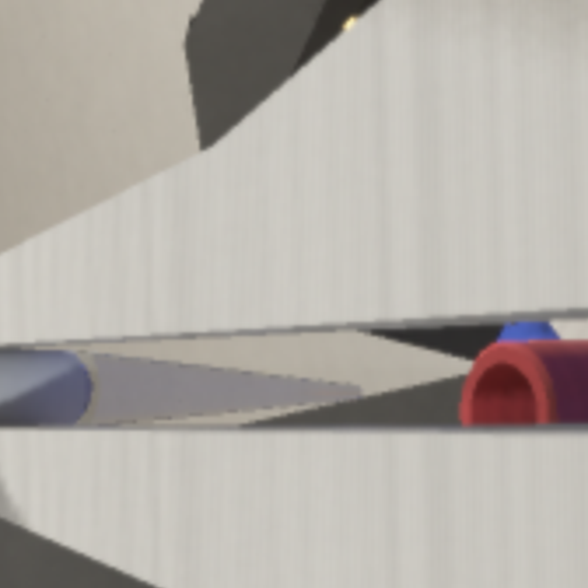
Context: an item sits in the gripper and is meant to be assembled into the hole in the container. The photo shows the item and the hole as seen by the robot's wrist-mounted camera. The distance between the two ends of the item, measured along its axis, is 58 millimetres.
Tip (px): (358, 392)
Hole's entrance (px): (503, 414)
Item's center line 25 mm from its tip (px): (32, 389)
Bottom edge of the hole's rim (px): (505, 466)
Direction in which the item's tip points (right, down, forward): [0.92, 0.01, 0.40]
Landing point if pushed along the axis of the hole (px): (432, 390)

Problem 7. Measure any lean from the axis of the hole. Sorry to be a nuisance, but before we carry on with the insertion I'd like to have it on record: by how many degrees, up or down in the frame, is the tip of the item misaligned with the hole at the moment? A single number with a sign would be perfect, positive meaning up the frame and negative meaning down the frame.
-2°

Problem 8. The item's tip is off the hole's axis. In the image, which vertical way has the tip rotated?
Down

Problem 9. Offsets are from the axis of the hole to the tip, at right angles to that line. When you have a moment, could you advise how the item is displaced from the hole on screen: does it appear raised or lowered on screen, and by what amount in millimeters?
Raised, 1.8 mm

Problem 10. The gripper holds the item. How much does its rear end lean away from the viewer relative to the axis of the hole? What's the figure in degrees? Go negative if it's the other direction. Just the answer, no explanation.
0

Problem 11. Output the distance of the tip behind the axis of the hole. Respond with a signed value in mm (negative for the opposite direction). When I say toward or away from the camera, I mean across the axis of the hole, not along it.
7.5
